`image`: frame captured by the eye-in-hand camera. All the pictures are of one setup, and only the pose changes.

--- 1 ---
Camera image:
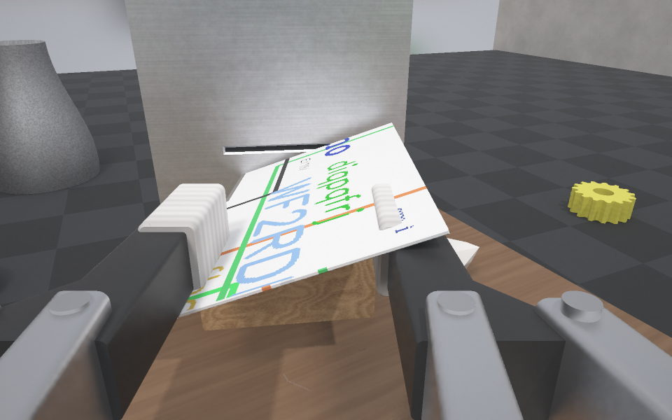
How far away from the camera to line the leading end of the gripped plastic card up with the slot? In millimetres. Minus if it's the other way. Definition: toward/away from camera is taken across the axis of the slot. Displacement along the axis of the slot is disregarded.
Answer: -1

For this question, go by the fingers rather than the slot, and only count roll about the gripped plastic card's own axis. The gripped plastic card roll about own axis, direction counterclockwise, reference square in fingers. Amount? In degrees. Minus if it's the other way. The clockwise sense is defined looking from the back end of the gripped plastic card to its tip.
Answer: 19

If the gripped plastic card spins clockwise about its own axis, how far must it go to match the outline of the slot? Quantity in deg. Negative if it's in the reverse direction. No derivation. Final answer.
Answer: 19

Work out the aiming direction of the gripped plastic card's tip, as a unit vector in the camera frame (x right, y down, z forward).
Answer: [0.00, -0.37, 0.93]

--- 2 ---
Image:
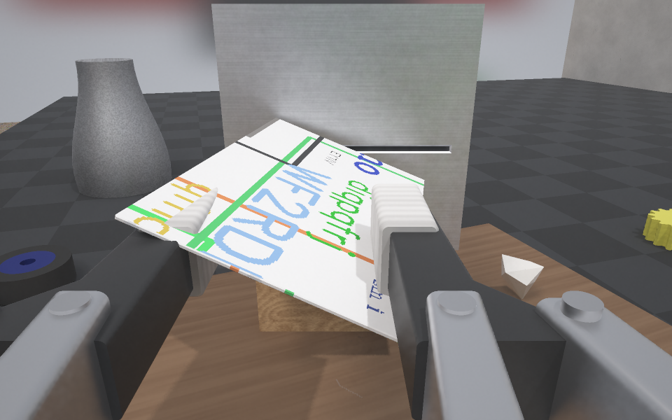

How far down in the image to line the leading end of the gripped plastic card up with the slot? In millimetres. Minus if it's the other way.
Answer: 1

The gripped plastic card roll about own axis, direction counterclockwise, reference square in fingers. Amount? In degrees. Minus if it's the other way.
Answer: -20

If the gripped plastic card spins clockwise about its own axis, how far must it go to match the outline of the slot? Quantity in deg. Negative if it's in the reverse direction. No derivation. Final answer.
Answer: -20

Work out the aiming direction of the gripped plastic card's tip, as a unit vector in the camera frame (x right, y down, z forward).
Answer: [0.20, -0.37, 0.91]

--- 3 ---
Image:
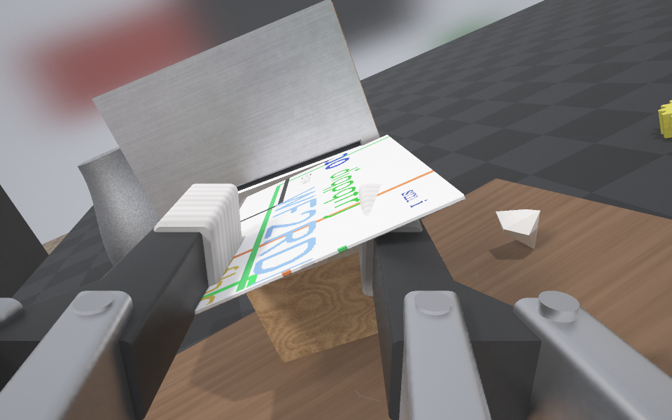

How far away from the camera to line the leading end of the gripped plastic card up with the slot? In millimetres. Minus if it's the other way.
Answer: 5

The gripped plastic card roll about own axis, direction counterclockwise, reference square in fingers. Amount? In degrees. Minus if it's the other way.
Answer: 24

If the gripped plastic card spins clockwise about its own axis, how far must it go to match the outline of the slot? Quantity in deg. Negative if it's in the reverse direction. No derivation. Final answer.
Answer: 3

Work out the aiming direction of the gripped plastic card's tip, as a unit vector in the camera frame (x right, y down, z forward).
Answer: [-0.04, -0.27, 0.96]

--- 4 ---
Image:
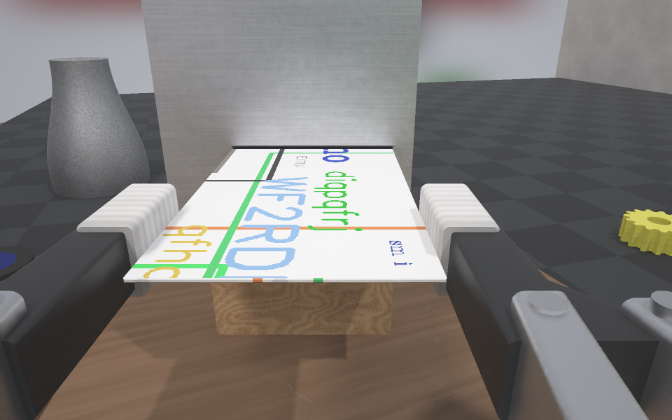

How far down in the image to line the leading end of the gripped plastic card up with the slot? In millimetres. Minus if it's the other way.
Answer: 0

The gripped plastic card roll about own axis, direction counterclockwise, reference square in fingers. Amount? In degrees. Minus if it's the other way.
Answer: 0

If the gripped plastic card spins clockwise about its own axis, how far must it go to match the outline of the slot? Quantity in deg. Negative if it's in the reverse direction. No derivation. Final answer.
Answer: 0

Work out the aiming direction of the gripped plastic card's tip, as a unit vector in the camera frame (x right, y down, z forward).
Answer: [0.00, -0.37, 0.93]

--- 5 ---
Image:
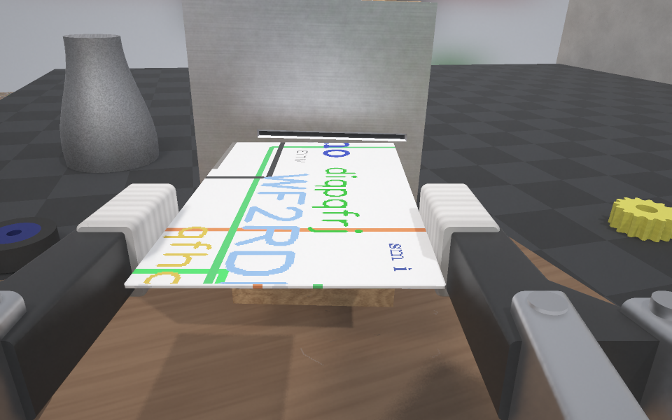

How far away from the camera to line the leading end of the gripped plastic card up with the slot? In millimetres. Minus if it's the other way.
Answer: 1

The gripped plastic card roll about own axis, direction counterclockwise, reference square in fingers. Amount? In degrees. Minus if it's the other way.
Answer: 0

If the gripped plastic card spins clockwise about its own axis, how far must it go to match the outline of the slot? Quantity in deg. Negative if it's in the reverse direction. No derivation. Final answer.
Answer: 2

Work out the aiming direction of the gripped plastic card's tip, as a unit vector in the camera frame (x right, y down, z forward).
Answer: [0.00, -0.41, 0.91]

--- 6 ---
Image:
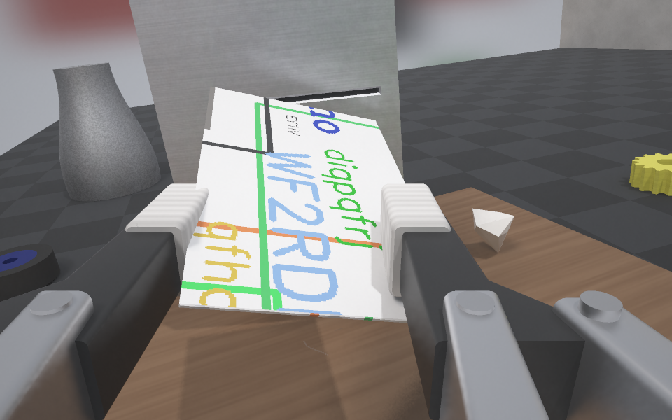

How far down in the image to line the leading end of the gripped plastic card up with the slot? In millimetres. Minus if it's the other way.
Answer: 0

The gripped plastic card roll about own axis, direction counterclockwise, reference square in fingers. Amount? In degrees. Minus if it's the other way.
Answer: -17

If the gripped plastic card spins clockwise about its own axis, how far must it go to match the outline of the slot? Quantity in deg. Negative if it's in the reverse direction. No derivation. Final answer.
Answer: -21

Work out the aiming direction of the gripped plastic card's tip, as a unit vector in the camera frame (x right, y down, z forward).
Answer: [-0.16, -0.61, 0.78]
